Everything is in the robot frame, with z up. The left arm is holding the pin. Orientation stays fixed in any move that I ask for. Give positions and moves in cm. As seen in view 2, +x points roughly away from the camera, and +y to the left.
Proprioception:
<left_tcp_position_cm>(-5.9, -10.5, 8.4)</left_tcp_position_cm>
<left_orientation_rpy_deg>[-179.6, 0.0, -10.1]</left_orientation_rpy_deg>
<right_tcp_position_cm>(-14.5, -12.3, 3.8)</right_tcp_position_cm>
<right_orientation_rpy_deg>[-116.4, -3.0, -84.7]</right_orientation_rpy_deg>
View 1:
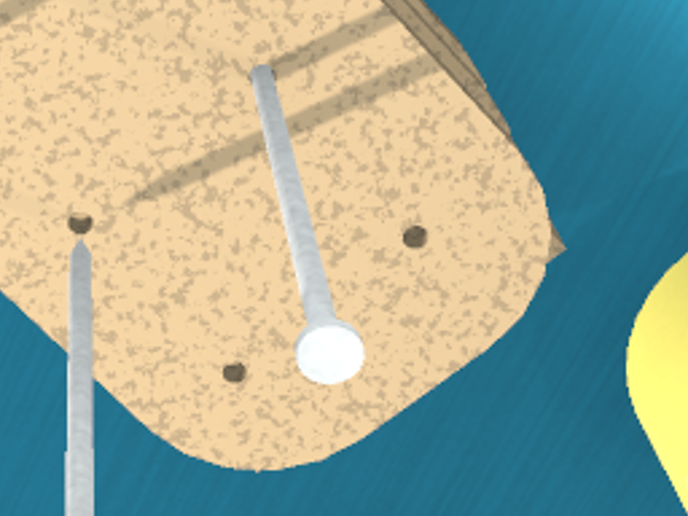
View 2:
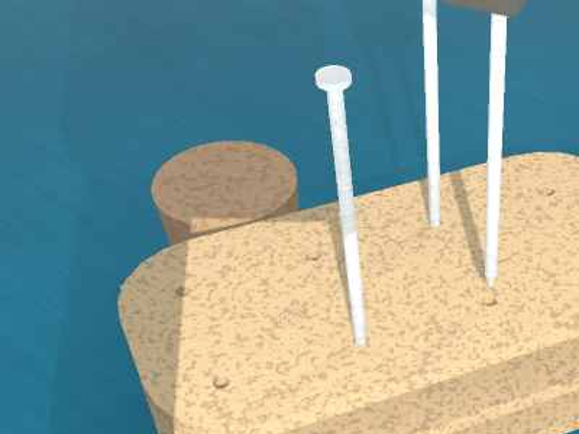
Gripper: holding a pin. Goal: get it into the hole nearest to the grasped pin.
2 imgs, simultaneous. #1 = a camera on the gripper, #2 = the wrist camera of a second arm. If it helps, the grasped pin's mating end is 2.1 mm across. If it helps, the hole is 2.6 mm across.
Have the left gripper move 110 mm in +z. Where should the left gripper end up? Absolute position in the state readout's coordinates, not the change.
(-5.9, -10.5, 19.4)
